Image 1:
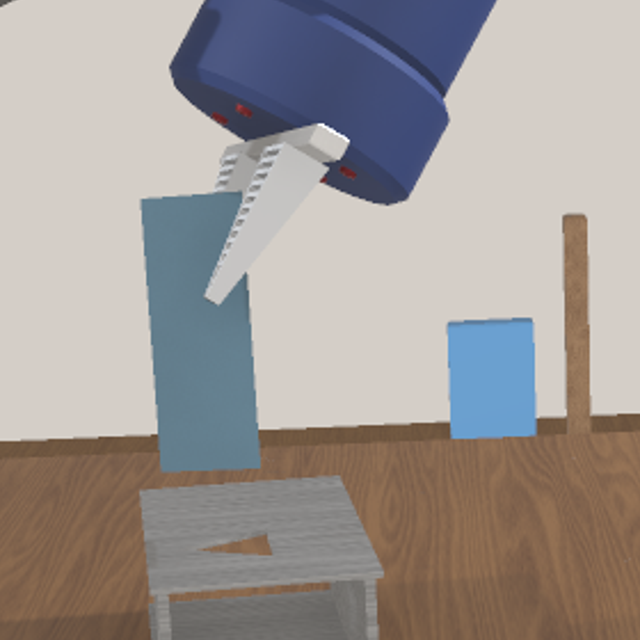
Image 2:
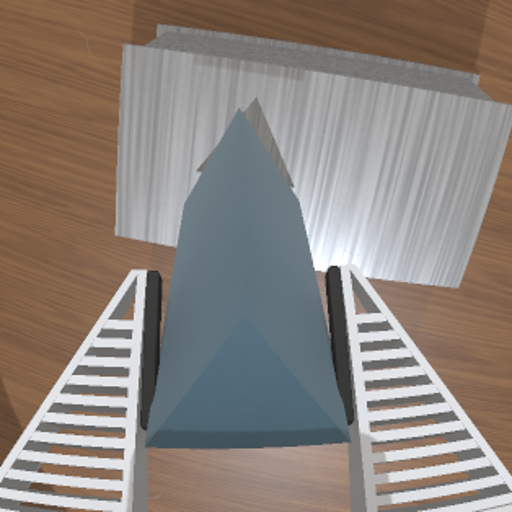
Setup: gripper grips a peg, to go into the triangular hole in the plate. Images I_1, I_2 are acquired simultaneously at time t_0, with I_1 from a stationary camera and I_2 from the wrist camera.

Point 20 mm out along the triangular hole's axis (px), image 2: [240, 181]
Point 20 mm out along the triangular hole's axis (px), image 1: [235, 476]
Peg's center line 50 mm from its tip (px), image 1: [207, 289]
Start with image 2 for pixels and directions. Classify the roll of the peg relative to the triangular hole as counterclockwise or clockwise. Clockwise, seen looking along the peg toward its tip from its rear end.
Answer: Counterclockwise
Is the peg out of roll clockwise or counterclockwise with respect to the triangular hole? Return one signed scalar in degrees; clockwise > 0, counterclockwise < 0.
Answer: -8
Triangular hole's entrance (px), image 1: [239, 544]
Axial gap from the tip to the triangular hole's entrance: 23.2 mm
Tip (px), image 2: [240, 172]
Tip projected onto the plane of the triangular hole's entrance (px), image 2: [250, 140]
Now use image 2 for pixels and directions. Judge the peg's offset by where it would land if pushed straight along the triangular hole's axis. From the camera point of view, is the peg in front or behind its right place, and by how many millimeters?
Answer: In front, 4.1 mm
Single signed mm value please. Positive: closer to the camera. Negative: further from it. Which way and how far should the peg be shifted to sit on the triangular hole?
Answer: -4.1
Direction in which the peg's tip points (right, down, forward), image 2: [0.00, -0.35, 0.94]
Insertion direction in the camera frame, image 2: [0.13, -0.33, 0.93]
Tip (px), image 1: [220, 466]
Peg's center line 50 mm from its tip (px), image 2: [244, 295]
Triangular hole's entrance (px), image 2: [248, 153]
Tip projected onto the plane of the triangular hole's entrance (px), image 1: [225, 545]
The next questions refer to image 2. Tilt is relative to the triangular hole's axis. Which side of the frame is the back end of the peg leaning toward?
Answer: Right
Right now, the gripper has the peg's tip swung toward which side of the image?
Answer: Left
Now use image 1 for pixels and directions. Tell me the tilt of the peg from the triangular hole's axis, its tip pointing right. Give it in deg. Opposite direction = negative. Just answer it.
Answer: 0
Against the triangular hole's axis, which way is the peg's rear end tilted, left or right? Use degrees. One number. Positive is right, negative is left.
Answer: 0
